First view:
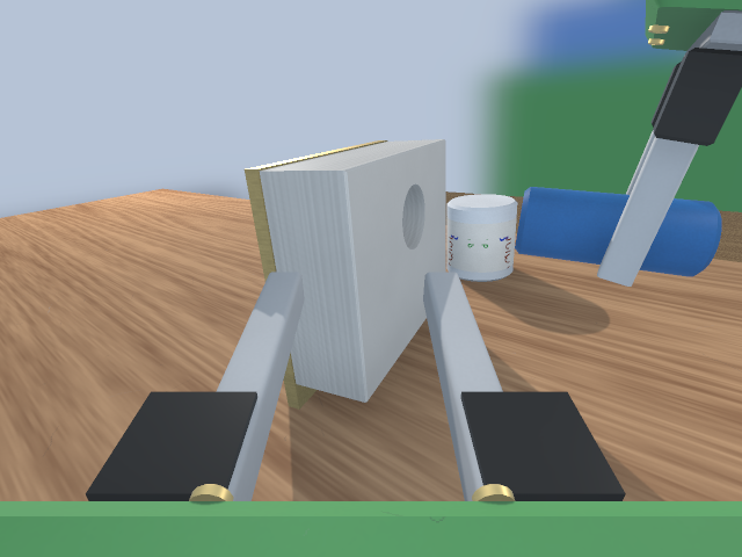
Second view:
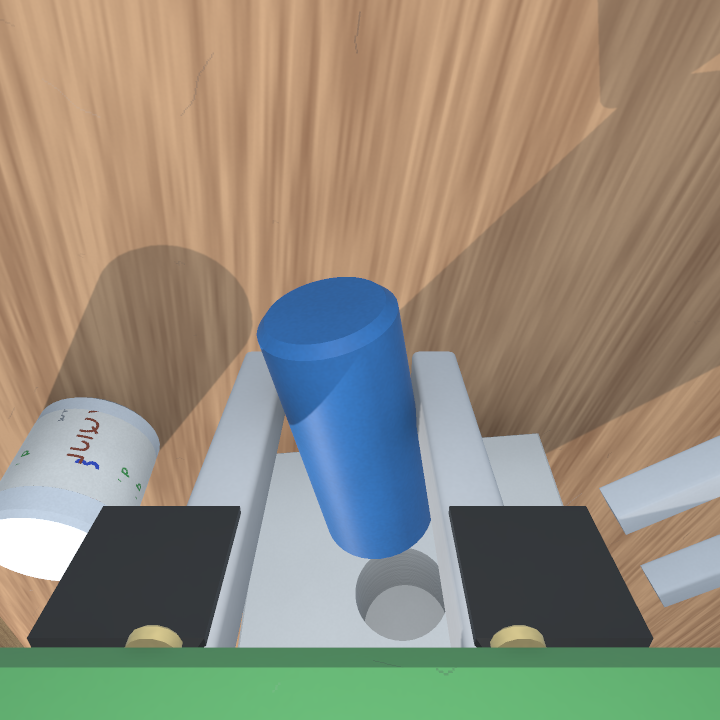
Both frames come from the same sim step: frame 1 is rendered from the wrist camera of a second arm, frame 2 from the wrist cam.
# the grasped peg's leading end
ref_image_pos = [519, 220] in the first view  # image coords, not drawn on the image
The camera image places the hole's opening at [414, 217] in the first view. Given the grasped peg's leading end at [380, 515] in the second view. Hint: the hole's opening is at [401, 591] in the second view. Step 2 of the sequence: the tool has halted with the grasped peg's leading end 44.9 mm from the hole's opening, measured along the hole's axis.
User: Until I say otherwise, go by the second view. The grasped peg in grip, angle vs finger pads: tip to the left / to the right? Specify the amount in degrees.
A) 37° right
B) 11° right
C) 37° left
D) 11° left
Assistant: B
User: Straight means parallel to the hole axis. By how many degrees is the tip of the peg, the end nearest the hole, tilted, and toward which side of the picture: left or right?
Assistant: 4° to the right
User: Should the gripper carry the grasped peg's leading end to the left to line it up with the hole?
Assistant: No
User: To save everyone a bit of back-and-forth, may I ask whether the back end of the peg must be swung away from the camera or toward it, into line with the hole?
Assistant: Toward
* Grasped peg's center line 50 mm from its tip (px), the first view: [660, 235]
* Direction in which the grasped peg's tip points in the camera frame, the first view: [-0.93, -0.16, 0.32]
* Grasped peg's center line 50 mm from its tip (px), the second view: [339, 364]
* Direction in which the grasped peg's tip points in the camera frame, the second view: [0.19, 0.79, 0.58]
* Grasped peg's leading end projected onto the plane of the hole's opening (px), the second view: [391, 591]
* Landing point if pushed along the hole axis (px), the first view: [416, 215]
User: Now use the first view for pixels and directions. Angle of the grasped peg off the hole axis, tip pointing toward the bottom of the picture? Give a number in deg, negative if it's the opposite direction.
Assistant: -4
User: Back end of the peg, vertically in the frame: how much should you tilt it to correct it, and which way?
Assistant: 4°, up
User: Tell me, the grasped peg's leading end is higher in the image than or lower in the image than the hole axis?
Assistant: Higher
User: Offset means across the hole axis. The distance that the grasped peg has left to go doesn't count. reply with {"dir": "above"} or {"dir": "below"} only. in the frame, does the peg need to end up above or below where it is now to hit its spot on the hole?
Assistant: {"dir": "below"}
